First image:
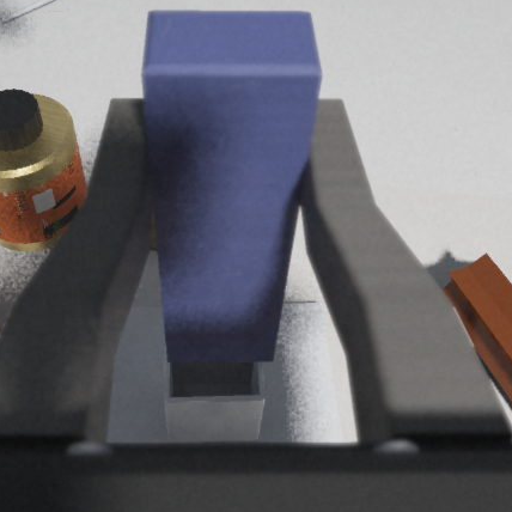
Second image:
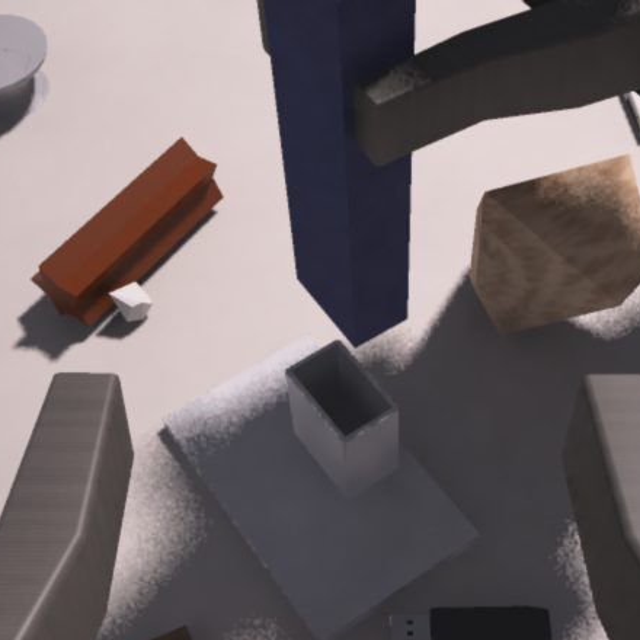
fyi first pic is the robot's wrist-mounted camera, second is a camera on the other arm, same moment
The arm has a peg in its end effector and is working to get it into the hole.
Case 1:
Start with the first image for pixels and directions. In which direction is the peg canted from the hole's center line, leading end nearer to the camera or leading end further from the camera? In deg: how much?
0.0°
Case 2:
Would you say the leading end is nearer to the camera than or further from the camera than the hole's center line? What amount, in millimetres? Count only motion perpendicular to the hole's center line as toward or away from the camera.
Nearer, 6 mm
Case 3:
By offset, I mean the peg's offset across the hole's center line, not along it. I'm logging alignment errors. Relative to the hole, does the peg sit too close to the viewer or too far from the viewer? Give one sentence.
It sits too close to the viewer.
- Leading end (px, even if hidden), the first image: [219, 335]
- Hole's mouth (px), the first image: [213, 370]
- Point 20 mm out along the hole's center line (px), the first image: [214, 342]
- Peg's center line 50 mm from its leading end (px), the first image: [223, 234]
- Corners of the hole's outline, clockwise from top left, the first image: [170, 346], [255, 344], [260, 394], [169, 397]
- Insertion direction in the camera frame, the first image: [-0.01, 0.69, 0.72]
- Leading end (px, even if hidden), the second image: [351, 301]
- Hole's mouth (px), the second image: [341, 388]
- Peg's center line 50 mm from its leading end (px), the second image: [344, 167]
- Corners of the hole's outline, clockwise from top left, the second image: [290, 370], [337, 343], [392, 407], [345, 436]
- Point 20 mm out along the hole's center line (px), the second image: [338, 350]
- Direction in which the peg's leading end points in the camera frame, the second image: [0.05, 0.52, 0.85]
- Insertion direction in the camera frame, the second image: [0.05, 0.52, 0.85]
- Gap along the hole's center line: 37 mm
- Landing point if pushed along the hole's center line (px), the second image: [355, 376]
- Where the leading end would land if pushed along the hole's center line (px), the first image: [217, 388]
